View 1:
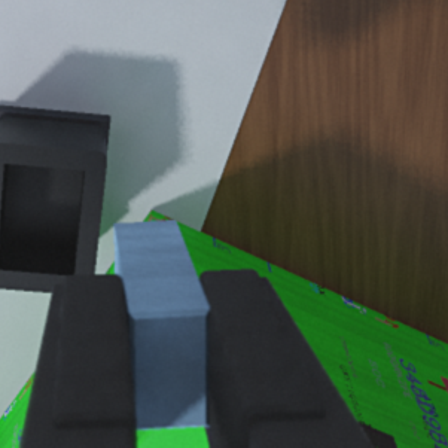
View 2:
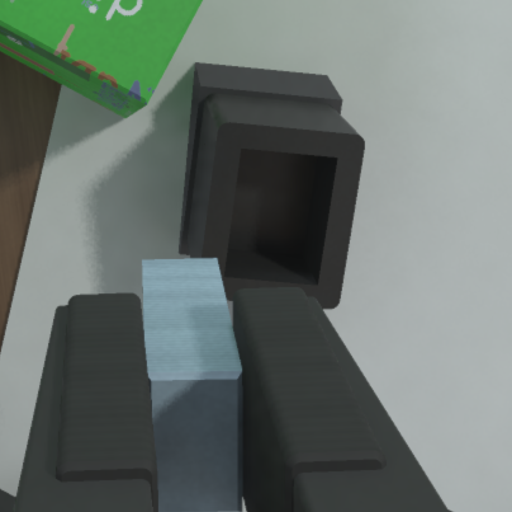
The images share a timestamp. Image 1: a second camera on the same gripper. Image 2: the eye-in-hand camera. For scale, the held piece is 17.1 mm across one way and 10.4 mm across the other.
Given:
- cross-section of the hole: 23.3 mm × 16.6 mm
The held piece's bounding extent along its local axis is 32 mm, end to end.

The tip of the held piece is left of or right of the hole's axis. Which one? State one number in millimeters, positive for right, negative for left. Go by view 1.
+19.5

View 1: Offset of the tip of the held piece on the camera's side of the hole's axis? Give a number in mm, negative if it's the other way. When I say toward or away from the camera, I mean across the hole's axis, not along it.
+2.8

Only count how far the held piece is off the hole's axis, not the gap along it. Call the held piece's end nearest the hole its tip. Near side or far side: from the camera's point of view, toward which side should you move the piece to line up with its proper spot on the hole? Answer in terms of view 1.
Far side

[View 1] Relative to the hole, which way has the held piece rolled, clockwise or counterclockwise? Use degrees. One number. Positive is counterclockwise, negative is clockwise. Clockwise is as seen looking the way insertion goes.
+7

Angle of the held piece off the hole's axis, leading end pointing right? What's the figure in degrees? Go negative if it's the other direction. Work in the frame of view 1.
-2

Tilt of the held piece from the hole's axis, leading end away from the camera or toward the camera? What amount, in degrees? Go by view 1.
0°

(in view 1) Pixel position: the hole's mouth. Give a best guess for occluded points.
(39, 220)

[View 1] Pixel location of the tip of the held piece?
(145, 267)

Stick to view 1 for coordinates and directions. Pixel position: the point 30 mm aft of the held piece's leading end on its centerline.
(169, 365)

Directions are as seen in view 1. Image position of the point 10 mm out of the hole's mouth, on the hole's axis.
(37, 239)

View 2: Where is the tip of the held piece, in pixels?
(180, 314)

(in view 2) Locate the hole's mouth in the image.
(280, 218)

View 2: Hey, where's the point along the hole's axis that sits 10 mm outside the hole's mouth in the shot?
(291, 240)

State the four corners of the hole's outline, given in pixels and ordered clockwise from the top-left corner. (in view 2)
(241, 148), (337, 157), (317, 285), (223, 277)

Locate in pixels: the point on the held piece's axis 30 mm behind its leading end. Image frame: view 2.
(194, 437)

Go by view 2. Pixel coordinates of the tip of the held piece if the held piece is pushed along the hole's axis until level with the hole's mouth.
(166, 235)

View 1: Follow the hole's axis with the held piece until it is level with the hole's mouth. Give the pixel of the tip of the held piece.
(134, 206)

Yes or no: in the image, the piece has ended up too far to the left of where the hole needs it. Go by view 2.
Yes

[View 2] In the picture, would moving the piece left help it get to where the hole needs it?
No
